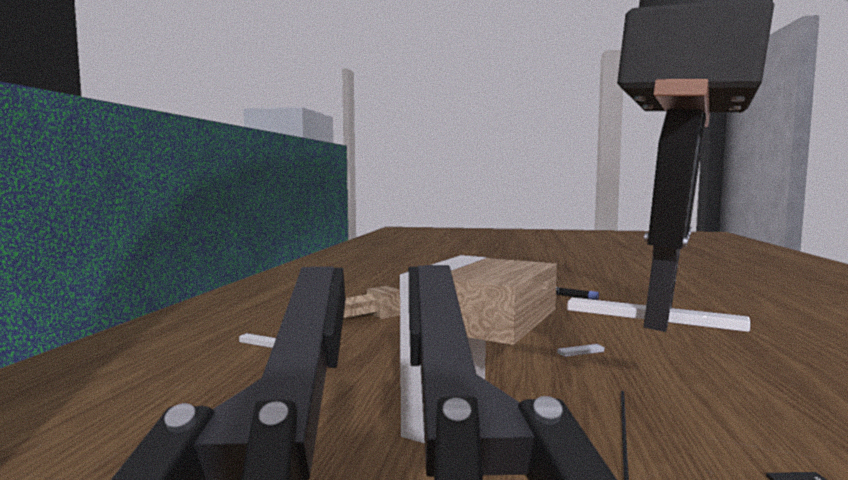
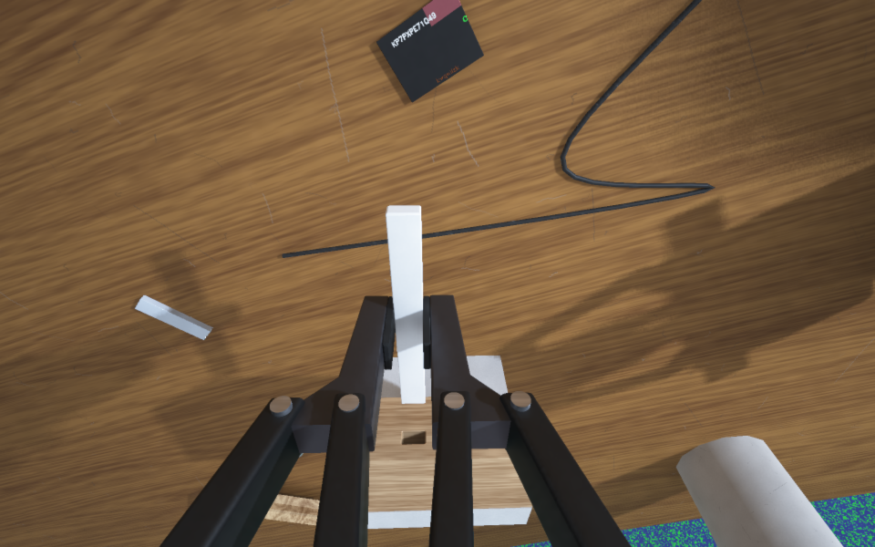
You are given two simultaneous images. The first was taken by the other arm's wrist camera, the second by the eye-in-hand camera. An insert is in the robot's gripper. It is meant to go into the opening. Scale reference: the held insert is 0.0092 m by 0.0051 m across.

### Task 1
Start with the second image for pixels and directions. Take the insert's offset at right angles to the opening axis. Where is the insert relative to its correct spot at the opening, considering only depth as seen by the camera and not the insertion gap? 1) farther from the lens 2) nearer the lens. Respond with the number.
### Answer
1
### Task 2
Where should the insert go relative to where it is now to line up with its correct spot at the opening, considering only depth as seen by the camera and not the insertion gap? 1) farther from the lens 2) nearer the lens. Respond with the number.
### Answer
2
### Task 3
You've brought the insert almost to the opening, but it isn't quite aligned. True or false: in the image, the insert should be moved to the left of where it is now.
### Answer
True
